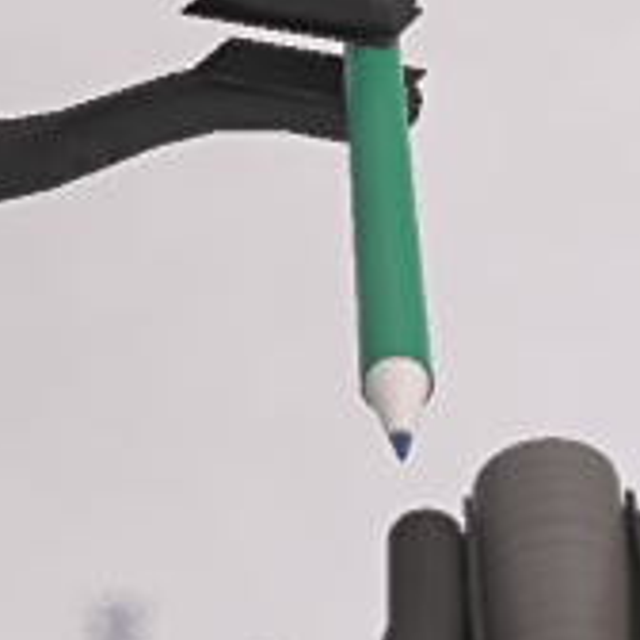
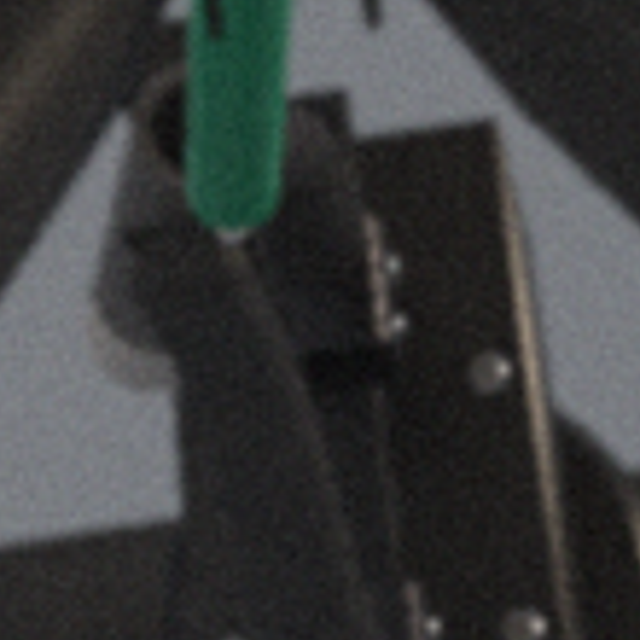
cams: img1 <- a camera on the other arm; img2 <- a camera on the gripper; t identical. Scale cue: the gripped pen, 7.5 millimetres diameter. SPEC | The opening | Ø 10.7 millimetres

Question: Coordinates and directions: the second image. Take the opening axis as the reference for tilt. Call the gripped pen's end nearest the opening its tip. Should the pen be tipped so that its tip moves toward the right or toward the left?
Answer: Its tip should move toward the left.
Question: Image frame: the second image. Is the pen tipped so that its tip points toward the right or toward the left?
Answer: Its tip points toward the right.
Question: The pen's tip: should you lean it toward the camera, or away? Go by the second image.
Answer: toward
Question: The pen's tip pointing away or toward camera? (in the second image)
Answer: away
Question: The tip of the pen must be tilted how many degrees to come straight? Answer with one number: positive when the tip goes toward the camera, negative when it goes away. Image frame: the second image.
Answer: +4°
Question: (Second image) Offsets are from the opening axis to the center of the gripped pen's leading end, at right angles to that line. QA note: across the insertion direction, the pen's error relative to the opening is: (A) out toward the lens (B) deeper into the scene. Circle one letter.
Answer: A
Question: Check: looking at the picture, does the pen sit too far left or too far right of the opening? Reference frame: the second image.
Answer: Too far right
